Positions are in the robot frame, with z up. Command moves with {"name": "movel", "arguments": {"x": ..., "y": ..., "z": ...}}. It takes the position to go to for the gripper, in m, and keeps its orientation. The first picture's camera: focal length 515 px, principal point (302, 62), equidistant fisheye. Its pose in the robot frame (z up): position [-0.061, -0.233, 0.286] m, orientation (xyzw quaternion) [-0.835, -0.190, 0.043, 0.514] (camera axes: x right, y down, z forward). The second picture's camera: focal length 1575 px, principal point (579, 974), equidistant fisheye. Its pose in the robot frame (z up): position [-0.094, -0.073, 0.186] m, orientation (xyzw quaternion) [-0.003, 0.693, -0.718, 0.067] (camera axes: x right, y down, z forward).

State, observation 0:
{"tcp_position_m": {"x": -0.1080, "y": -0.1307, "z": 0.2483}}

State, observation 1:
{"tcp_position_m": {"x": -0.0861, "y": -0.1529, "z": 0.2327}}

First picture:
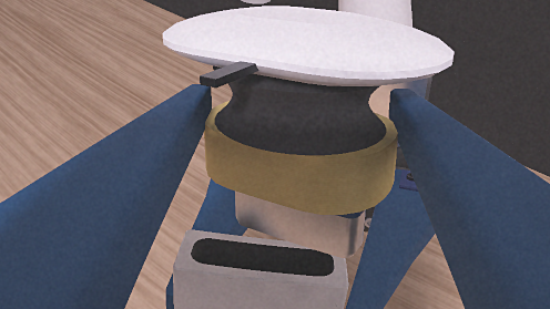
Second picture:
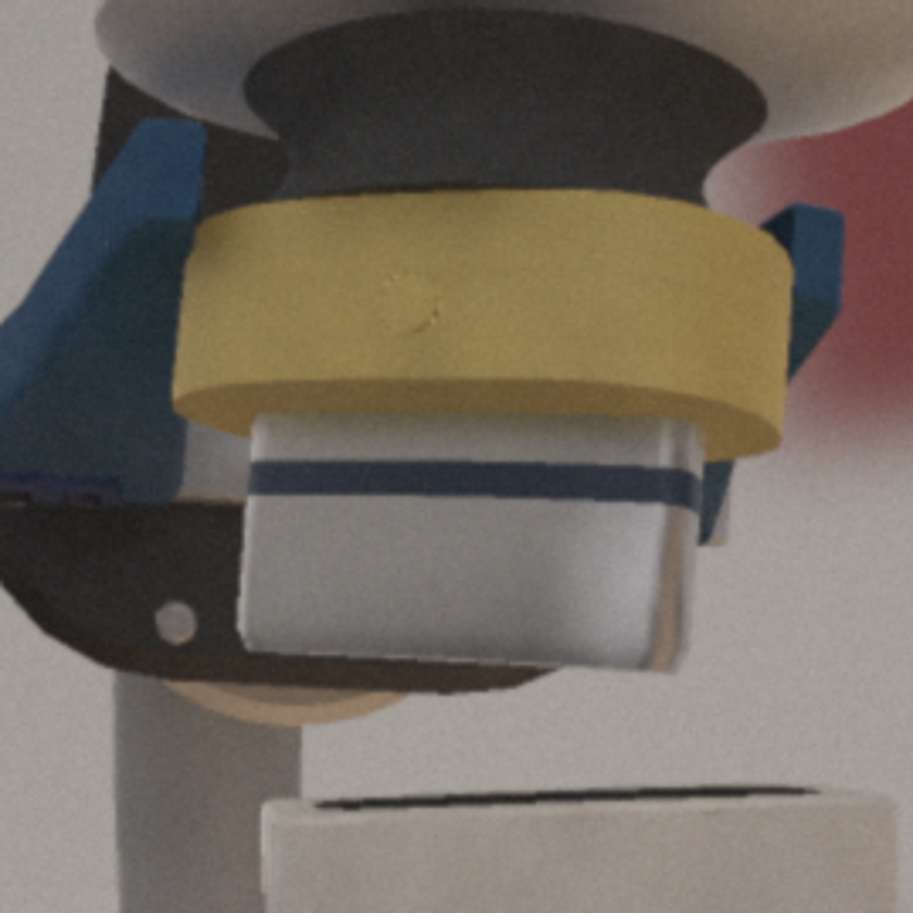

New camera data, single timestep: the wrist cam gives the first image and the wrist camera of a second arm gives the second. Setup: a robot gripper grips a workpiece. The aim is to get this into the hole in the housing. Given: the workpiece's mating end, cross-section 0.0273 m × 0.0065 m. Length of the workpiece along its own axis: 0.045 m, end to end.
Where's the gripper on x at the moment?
-0.0861 m
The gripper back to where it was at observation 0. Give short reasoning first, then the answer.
Now at {"x": -0.0861, "y": -0.1529, "z": 0.2327}
Move by {"x": -0.0219, "y": 0.0222, "z": 0.0156}
x: -0.0861 - 0.0219 = -0.1080
y: -0.1529 + 0.0222 = -0.1307
z: 0.2327 + 0.0156 = 0.2483
=> {"name": "movel", "arguments": {"x": -0.1080, "y": -0.1307, "z": 0.2483}}
